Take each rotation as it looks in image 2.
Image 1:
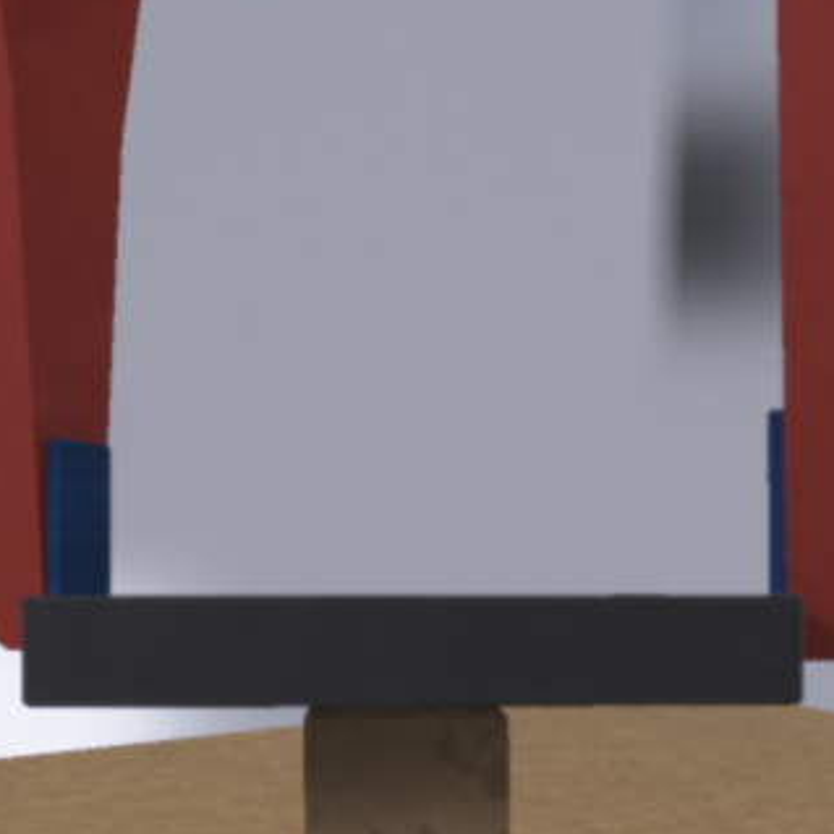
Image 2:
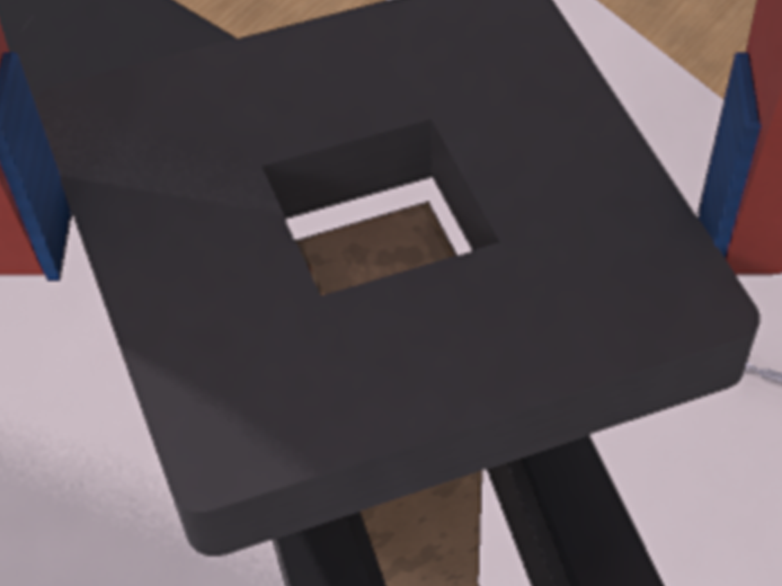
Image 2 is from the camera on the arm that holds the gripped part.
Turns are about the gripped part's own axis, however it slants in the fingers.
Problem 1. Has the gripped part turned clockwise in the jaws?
no
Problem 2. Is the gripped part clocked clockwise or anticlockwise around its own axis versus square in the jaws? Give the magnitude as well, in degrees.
anticlockwise, 22 deg
